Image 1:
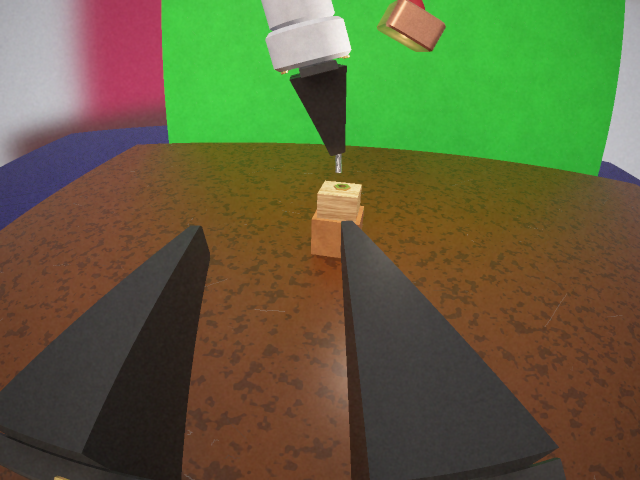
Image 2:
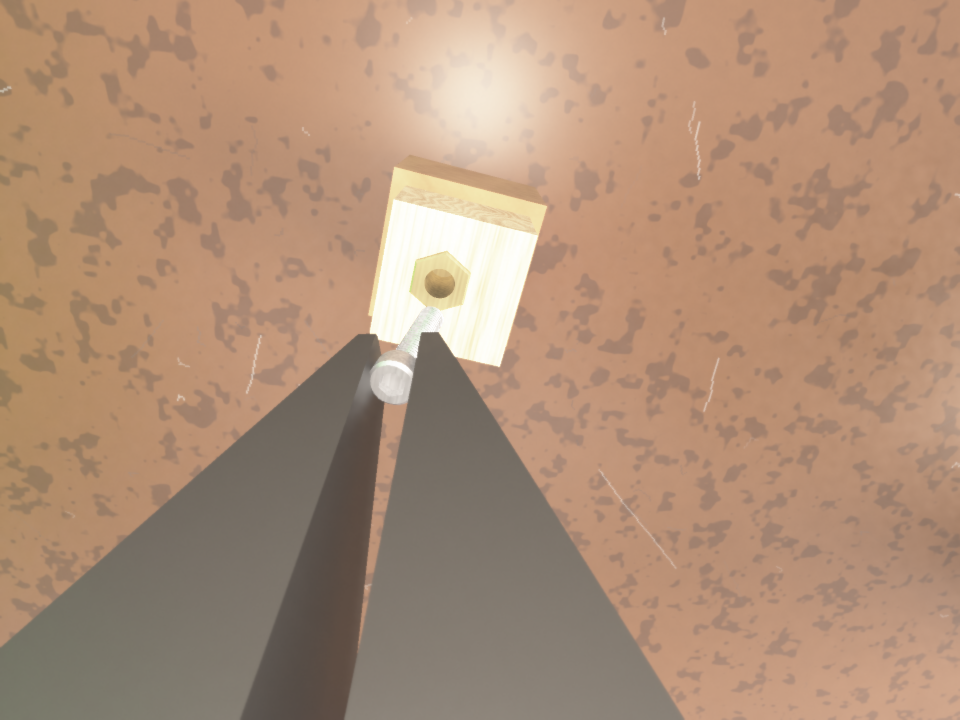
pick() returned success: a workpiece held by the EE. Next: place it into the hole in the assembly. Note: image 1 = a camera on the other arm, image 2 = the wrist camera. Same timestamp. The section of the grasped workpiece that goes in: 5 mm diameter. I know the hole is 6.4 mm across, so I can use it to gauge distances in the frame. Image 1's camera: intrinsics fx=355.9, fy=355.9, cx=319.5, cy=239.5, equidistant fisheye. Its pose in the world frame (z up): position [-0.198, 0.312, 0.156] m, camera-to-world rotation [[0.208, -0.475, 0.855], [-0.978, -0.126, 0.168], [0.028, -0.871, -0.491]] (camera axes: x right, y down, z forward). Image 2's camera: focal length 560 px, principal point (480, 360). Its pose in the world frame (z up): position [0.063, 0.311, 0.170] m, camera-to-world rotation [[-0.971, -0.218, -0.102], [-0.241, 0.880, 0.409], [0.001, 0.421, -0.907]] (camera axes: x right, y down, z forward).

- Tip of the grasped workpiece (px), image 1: (338, 172)
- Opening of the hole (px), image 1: (342, 186)
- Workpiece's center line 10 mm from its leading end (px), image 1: (338, 159)
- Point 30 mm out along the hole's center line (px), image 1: (344, 149)
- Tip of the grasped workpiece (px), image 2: (431, 317)
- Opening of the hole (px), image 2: (439, 283)
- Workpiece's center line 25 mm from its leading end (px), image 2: (394, 380)
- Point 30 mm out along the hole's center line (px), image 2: (427, 339)
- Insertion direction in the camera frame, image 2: [0.00, -0.42, 0.91]
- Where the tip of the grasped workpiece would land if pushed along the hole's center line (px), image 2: (435, 299)
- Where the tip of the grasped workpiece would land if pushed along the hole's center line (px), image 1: (337, 185)
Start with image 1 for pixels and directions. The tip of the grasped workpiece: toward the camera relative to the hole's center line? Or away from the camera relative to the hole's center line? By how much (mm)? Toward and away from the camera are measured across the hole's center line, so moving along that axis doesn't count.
Away, 0.6 mm
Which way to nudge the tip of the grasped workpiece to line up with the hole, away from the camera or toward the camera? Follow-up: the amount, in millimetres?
Toward, 0.6 mm
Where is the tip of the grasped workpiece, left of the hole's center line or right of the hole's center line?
Left
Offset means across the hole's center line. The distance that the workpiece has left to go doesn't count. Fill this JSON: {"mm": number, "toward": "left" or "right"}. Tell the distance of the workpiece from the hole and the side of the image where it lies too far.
{"mm": 3.4, "toward": "left"}
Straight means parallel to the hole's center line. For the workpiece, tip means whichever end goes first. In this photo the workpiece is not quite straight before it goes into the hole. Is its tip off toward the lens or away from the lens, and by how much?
Toward the lens, 9°
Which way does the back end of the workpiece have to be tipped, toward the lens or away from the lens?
Toward the lens
